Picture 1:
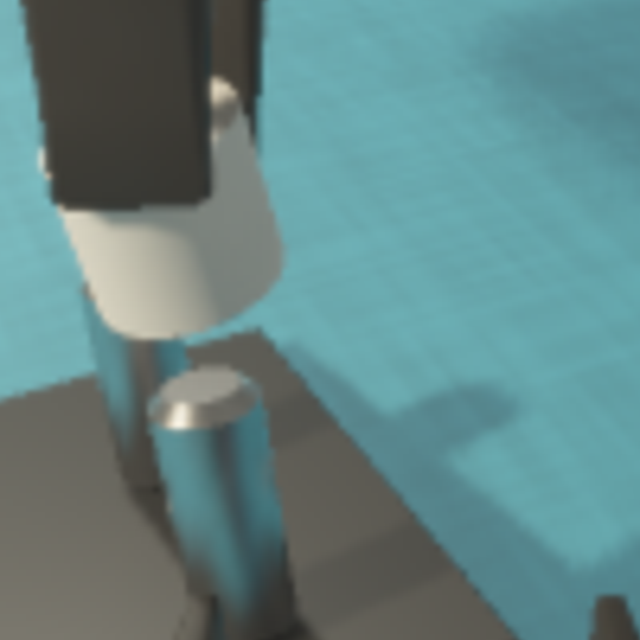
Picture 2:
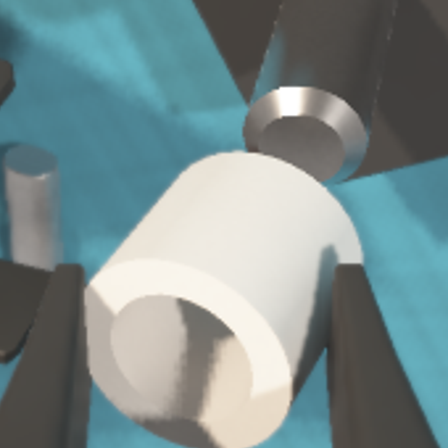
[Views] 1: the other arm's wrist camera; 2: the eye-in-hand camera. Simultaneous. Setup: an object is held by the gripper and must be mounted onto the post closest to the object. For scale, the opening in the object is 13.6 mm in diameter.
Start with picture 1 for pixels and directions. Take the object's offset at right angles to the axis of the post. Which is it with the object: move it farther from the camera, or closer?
Move it farther from the camera, 2 mm.
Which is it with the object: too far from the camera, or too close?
Too close to the camera, 2 mm.
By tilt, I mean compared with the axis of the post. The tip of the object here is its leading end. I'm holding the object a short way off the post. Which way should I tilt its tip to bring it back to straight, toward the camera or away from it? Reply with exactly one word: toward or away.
toward
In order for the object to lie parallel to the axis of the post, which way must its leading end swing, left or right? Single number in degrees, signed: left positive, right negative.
8
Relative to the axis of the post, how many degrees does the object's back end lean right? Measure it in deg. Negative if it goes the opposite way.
-8
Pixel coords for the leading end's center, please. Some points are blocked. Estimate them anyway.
(192, 280)
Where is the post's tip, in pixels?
(201, 385)
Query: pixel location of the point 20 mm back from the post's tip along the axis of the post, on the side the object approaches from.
(170, 218)
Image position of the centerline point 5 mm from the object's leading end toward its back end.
(178, 241)
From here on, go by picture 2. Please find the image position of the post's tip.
(301, 150)
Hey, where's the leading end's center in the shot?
(262, 244)
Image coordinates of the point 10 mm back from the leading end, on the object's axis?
(220, 302)
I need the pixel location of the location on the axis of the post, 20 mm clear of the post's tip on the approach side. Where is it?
(267, 279)
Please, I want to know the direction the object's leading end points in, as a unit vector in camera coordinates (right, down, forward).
[0.40, -0.53, 0.74]
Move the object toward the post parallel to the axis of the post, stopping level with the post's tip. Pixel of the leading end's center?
(285, 160)
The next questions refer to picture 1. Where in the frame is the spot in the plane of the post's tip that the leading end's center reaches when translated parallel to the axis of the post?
(212, 391)
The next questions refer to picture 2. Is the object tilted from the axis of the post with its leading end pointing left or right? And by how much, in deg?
Right, 13 degrees
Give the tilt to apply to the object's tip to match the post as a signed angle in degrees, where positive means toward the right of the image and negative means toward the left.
-13°
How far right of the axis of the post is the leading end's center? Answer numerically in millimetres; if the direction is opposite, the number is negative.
-1
